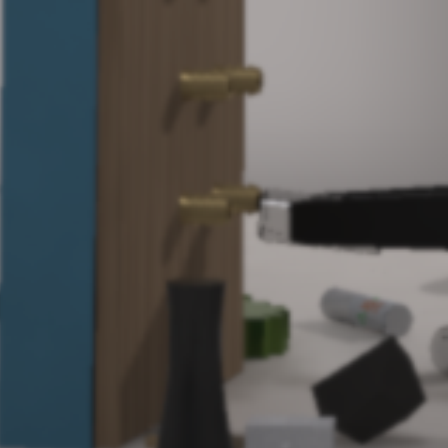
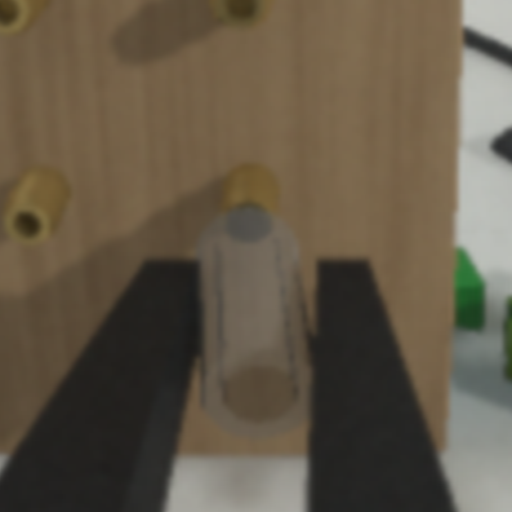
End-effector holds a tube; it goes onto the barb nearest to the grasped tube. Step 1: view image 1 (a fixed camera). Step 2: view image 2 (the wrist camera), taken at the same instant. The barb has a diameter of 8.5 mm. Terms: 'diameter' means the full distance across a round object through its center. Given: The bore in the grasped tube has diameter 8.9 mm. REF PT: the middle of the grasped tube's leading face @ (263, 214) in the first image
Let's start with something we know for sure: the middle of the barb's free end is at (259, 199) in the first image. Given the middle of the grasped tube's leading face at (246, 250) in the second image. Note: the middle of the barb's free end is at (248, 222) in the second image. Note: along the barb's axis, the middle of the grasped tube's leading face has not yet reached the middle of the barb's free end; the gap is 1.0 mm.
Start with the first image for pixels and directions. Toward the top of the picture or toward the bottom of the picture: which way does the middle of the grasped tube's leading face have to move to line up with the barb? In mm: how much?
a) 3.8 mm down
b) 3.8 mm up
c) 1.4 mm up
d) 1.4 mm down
b
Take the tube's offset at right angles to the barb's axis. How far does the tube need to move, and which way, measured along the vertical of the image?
3.8 mm toward the top
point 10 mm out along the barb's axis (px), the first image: (296, 200)
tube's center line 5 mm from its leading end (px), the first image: (281, 216)
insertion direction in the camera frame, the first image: [-0.97, 0.02, 0.24]
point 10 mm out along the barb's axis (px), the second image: (245, 255)
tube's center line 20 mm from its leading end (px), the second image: (254, 334)
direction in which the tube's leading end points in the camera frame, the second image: [-0.12, -0.42, 0.90]
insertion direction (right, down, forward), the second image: [-0.04, -0.33, 0.94]
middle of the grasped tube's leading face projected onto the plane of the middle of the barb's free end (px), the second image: (247, 246)
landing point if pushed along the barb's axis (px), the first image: (259, 214)
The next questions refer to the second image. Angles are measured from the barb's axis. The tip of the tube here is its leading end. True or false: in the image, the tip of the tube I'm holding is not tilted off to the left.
False
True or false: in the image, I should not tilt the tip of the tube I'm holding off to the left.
True
